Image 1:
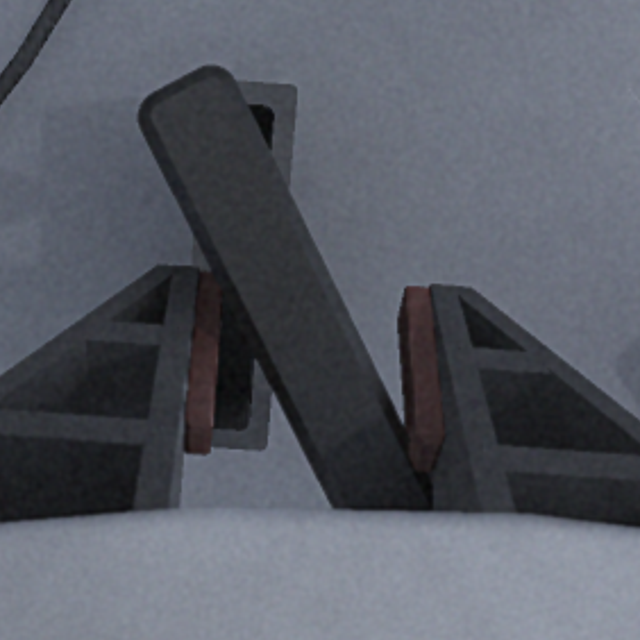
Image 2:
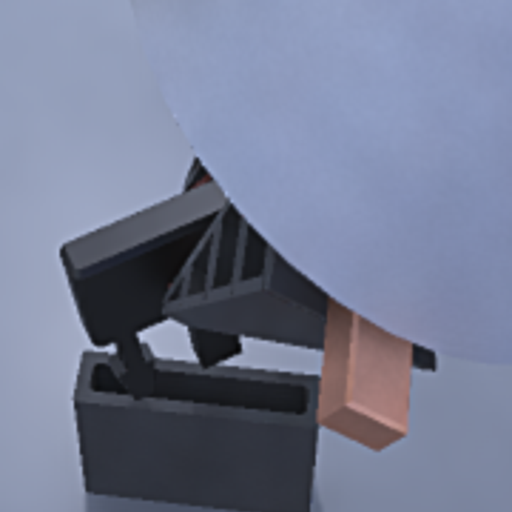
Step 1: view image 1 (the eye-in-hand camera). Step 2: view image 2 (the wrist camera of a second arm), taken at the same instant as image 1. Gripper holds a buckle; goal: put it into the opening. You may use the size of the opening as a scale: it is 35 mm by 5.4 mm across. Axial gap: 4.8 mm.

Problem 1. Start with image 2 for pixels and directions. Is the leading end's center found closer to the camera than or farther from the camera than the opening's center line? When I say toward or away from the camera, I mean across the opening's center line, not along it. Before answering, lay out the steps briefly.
Leading end at (218, 353), opening at (198, 388)
Gap along the axis ≈ 4.8 mm
Pushed straight in, it lands at (217, 369)
Its miss has a component of 19.0 px farther from the camera
Scale that way ≈ 5.28 px/mm
Offset = 19.0 / 5.28 = 3.6 mm
Final answer: Farther
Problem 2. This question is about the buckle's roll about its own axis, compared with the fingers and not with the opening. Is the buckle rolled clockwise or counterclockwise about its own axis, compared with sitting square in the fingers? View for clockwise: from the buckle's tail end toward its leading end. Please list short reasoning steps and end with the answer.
Across its leading end, its midline runs from (130, 391) to (305, 315)
Square in the fingers, that would run from (124, 350) to (314, 356)
So it's rolled about 31° counterclockwise
Final answer: Counterclockwise
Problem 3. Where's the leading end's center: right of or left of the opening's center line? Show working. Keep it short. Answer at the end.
Leading end at (218, 353), opening at (198, 388)
Gap along the axis ≈ 4.8 mm
Pushed straight in, it lands at (217, 369)
Its miss has a component of 19.2 px right
Scale that way ≈ 6.23 px/mm
Offset = 19.2 / 6.23 = 3.1 mm
Final answer: Right
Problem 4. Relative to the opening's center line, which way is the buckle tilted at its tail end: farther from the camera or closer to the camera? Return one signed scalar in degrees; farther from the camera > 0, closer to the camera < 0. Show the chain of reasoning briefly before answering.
Leading end at (218, 353)
30 mm back along its center line: (192, 232)
If it were straight, that would be at (219, 236)
The difference has a component of 5.7 px farther from the camera
At about 5.55 px/mm, that's 5.7 / 5.55 = 1.0 mm
Its tail end leans asin(1.0 / 30) = 2° that way, so its leading end points closer to the camera
Final answer: 2
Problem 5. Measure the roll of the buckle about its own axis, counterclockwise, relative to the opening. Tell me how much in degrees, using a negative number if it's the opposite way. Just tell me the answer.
31
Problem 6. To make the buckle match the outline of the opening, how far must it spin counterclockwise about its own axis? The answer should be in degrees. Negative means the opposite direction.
-31
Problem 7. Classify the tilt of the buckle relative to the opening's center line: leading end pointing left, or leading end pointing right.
Right
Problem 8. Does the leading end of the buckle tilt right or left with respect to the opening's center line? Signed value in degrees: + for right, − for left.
8
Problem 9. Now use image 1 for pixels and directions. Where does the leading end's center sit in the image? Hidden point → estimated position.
(272, 308)
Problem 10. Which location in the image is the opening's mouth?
(236, 274)
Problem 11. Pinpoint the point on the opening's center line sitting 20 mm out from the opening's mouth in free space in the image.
(234, 305)
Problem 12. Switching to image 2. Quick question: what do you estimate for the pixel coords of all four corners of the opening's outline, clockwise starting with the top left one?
(93, 362), (309, 386), (306, 415), (88, 390)
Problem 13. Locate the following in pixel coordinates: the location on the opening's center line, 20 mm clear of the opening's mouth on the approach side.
(198, 316)
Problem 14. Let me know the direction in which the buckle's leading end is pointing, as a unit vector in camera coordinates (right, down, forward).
[0.17, 0.60, 0.78]
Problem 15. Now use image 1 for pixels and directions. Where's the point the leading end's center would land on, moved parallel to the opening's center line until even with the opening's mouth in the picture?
(270, 301)
